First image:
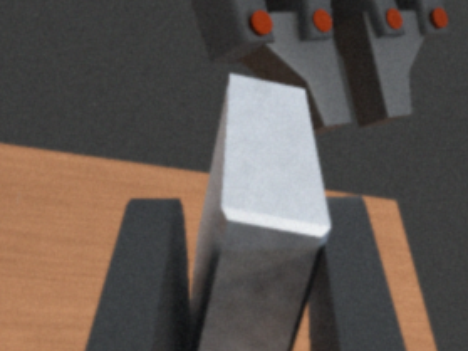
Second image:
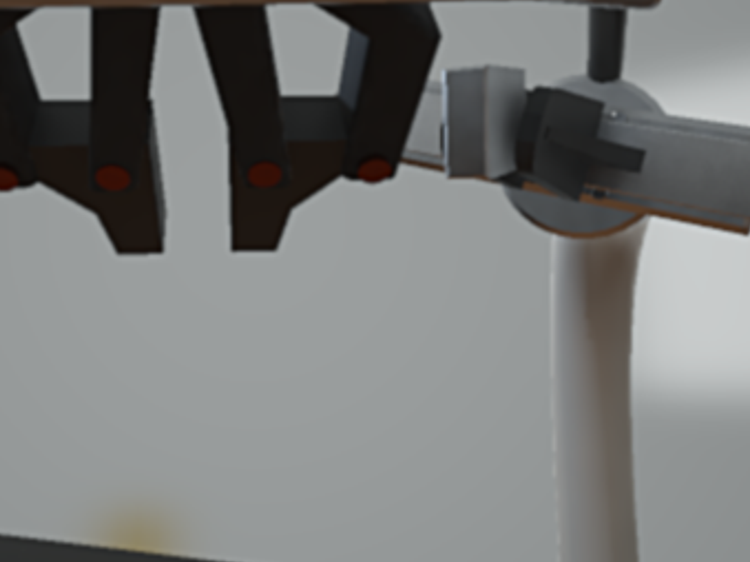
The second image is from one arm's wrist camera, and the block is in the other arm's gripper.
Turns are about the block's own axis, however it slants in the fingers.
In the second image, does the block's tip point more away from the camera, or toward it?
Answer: Toward
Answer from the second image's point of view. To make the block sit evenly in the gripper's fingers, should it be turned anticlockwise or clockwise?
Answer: Clockwise
